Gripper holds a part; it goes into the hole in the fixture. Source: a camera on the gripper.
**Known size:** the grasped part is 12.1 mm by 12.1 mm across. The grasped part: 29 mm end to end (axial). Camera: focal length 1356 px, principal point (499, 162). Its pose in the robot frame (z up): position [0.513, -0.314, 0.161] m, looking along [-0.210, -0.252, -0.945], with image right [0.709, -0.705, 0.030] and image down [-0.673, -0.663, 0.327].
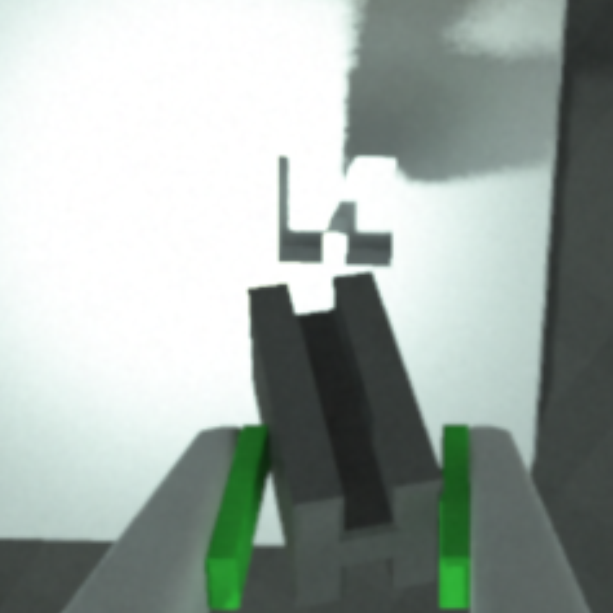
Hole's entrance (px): (335, 211)
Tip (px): (310, 323)
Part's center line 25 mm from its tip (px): (361, 516)
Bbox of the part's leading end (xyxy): [251, 271, 366, 374]
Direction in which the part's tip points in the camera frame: [-0.28, -0.55, 0.79]
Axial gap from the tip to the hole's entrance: 29.2 mm
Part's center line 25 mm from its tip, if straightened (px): (278, 460)
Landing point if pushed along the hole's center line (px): (335, 214)
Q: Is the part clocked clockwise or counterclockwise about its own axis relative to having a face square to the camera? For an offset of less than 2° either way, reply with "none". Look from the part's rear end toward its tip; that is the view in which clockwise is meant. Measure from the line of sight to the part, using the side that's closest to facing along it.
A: Clockwise
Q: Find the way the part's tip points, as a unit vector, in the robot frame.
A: [0.00, 0.36, -0.93]
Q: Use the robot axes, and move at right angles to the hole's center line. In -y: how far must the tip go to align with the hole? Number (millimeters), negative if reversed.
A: -0.3
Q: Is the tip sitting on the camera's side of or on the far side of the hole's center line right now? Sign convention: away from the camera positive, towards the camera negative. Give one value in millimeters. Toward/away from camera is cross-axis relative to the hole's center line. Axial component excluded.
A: 0.4
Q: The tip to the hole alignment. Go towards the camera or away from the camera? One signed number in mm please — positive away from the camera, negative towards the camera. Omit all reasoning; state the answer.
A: -0.4
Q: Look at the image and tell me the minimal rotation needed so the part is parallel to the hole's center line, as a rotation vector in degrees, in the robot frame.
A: [-21, 0, 0]
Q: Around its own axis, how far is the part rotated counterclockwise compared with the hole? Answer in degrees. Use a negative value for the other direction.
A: 2.0
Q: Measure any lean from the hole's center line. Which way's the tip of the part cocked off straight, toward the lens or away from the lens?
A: Toward
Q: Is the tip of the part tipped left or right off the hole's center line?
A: Left
